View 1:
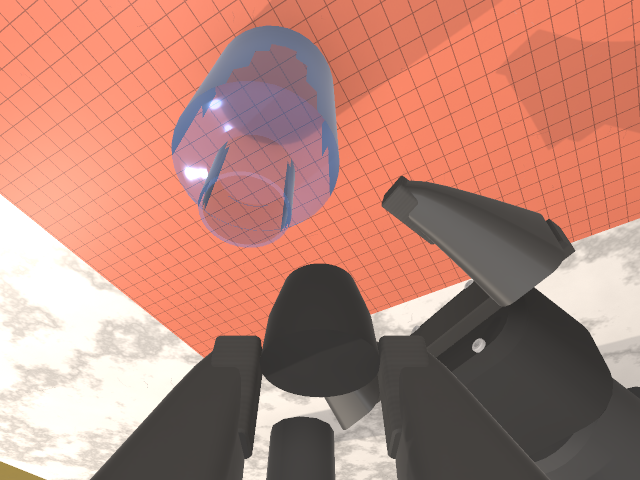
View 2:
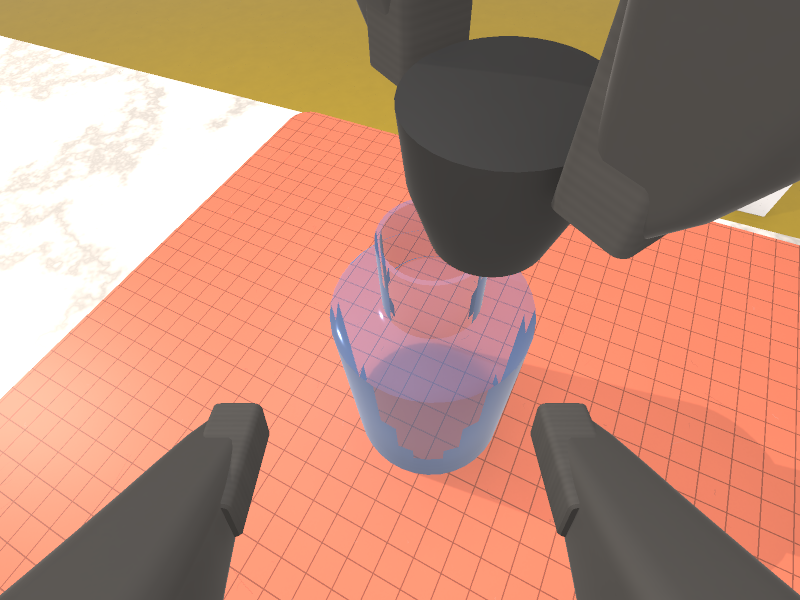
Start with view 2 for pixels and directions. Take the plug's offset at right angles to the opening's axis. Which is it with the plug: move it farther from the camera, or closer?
Move it farther from the camera, 22.3 mm.

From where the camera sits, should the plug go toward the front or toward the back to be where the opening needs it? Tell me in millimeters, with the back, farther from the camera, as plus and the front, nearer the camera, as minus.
+22.3 mm

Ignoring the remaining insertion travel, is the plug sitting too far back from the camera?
No.

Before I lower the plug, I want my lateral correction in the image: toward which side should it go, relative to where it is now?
The left.

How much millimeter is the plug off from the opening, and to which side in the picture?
10.8 mm to the right
